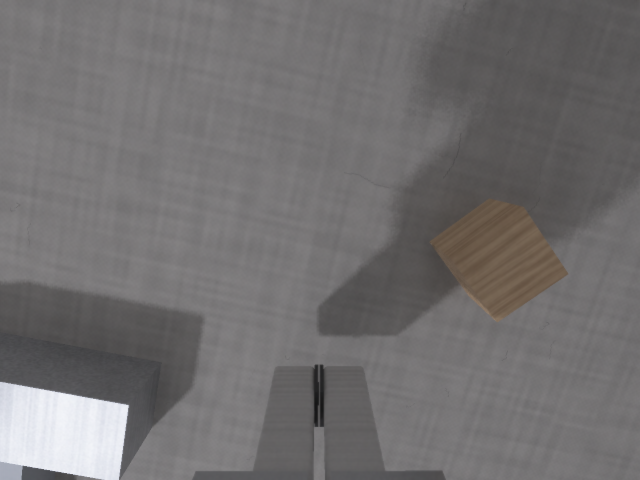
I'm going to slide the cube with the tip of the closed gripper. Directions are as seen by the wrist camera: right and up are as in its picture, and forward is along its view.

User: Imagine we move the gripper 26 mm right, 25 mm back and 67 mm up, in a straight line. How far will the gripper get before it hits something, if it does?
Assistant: All the way

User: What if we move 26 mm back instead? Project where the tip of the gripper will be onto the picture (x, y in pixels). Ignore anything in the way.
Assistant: (318, 413)

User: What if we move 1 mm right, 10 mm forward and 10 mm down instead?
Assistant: (321, 399)

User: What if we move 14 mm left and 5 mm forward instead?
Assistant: (276, 376)

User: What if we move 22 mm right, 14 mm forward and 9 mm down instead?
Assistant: (379, 393)
